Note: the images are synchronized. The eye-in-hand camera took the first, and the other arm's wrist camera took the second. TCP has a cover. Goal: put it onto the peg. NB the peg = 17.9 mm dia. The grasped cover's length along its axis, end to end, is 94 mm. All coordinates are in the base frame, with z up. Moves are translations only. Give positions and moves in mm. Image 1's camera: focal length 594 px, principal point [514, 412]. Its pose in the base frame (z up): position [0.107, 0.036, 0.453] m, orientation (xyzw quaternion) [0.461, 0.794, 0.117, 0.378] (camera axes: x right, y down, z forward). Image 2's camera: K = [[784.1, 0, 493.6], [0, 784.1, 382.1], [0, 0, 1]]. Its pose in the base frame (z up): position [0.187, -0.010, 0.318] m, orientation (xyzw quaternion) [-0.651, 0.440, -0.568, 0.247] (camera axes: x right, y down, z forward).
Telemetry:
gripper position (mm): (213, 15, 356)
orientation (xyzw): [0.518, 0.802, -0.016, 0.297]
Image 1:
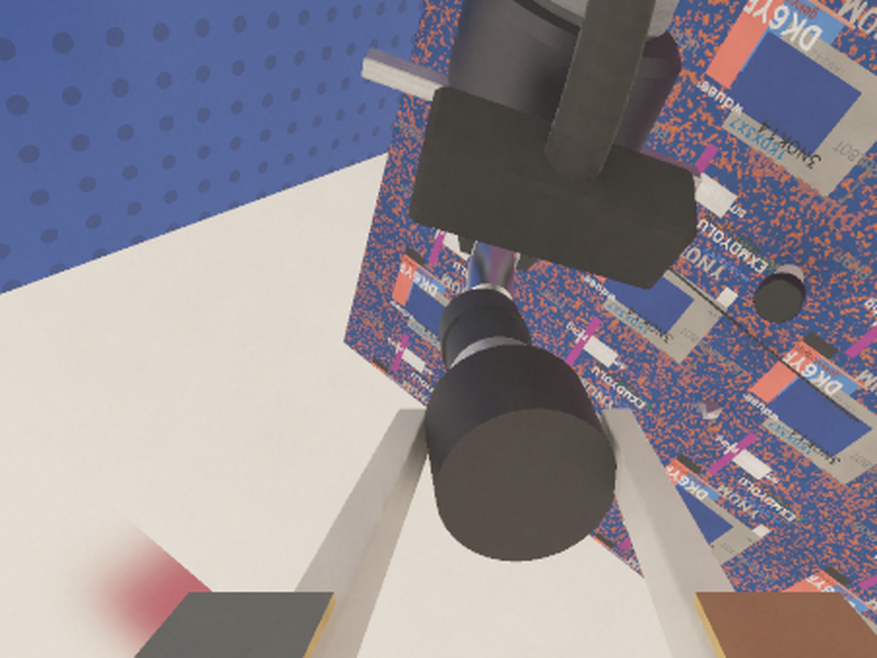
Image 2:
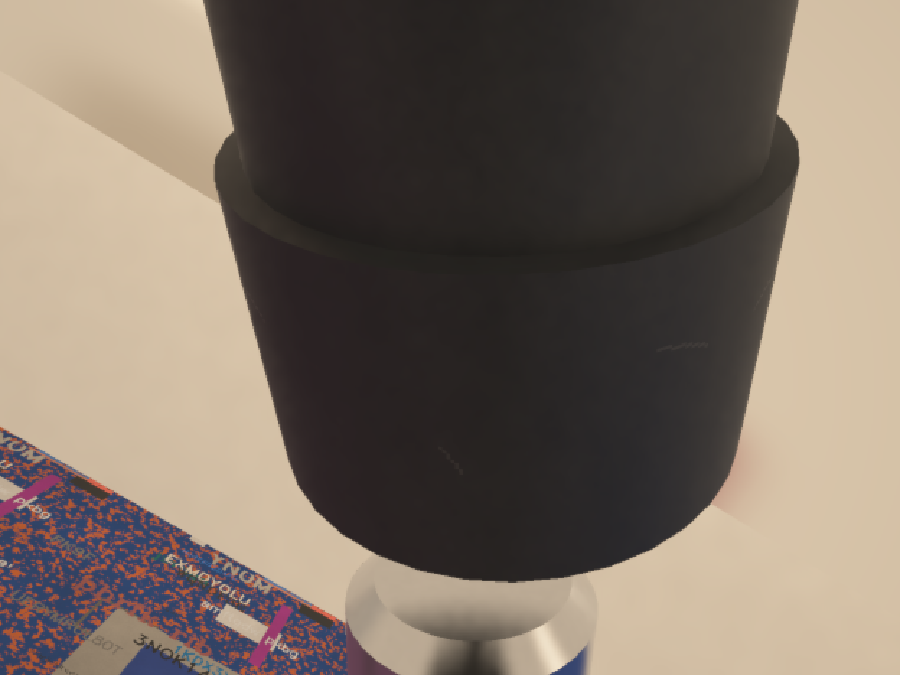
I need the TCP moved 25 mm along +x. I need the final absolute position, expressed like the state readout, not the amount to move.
(238, 15, 356)
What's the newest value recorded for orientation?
[0.518, 0.802, -0.016, 0.297]
